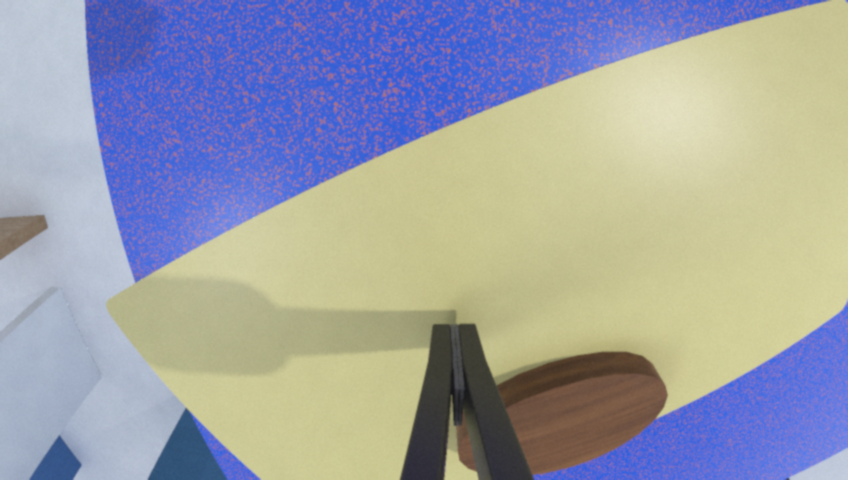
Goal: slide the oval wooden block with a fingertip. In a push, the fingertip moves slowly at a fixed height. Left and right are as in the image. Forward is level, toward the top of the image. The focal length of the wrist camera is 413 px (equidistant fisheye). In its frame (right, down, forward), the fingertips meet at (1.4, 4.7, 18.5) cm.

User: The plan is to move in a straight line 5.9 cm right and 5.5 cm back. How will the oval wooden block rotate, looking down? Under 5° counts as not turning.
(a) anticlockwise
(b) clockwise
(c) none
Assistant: c

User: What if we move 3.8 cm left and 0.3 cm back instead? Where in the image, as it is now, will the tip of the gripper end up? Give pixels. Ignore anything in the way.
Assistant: (372, 346)

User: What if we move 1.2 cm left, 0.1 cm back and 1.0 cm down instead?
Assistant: (428, 330)
